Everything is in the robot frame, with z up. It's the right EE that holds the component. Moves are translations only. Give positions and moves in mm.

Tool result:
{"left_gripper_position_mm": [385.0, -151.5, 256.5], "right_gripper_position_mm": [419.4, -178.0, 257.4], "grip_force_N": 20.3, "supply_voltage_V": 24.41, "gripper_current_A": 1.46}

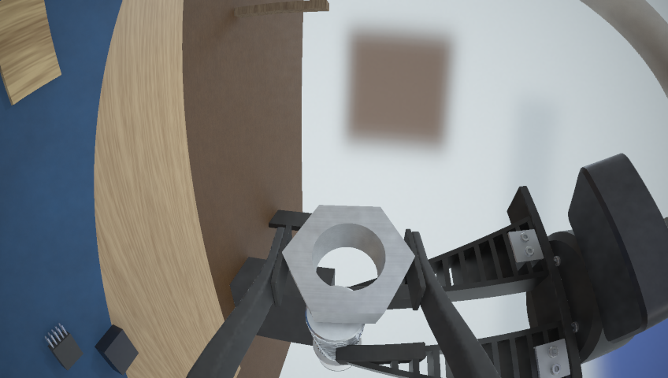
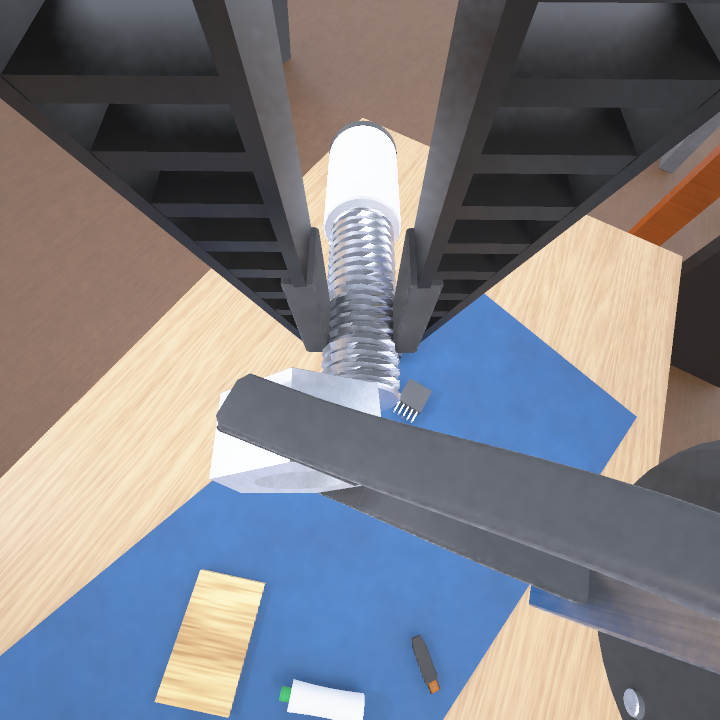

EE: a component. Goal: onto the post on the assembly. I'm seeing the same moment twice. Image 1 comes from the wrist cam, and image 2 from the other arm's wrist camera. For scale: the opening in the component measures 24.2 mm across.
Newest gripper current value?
1.46 A
